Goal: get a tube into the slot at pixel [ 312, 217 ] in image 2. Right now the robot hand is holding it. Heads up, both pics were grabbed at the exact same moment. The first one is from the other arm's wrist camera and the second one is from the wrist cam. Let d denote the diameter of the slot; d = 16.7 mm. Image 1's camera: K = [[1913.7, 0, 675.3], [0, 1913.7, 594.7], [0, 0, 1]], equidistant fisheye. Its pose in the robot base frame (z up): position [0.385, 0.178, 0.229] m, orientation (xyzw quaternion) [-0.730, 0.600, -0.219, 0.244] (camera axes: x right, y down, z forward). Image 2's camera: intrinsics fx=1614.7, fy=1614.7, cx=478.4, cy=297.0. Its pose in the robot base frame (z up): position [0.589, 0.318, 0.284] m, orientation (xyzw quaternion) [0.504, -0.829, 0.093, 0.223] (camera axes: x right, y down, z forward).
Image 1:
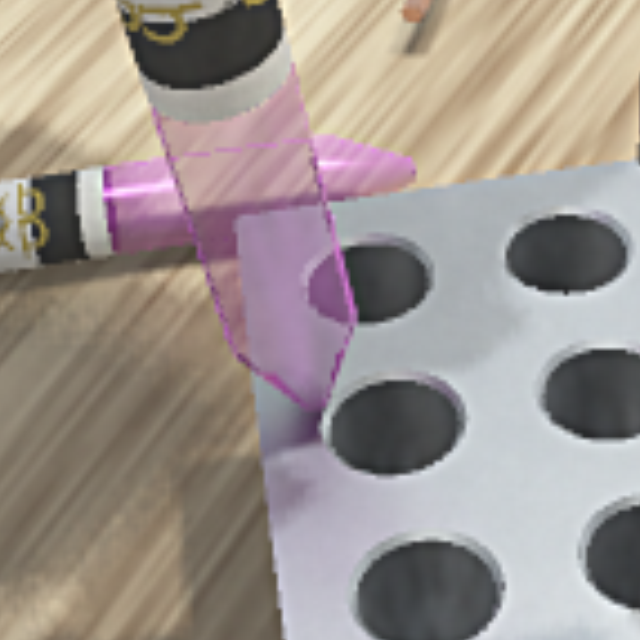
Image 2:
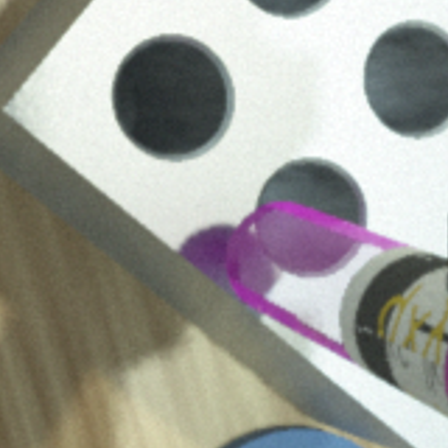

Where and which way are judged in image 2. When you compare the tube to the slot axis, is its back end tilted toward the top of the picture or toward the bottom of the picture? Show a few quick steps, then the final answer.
Tip at [246, 242]
50 mm back along its center line: [382, 304]
If it were straight, that would be at [384, 259]
The difference has a component of 46.0 px toward the bottom of the picture
At about 8.19 px/mm, that's 46.0 / 8.19 = 5.6 mm
Its back end leans asin(5.6 / 50) = 6° that way, so its tip points toward the top of the picture
Final answer: Down
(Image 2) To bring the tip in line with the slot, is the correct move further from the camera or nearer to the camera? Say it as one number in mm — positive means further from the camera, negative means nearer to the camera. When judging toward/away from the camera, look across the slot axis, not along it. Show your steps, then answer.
Image 2: tip at [246, 242], slot at [312, 217]
Image 1: tip at [313, 398], slot at [393, 421]
Let g be the gap along the axis, d the offset away from image 2's camera, and s the offset downward in image 2
s ≈ 4.6 mm
In image 2 it looks -9.5 mm out along the axis: 0.37 g + 0.93 d - 0.02 s = -9.5
In image 1 it looks 4.2 mm out along the axis: 0.69 g - 0.58 d - 0.43 s = 4.2
Solving: g = 0.3 mm, d = -10.3 mm
Final answer: 10.3
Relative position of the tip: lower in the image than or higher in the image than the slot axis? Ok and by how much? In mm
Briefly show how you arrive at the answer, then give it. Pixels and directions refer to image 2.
Tip at [246, 242], slot at [312, 217]
Gap along the axis ≈ 0.4 mm
Pushed straight in, it lands at [245, 242]
Its miss has a component of 30.8 px toward the bottom of the picture
Scale that way ≈ 6.63 px/mm
Offset = 30.8 / 6.63 = 4.6 mm
Final answer: Lower, 4.6 mm
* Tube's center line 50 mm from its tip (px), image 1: [229, 111]
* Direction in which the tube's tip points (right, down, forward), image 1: [0.04, 0.55, 0.84]
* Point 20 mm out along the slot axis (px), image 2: [365, 221]
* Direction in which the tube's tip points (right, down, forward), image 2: [-0.46, -0.18, 0.87]
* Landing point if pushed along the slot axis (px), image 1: [314, 400]
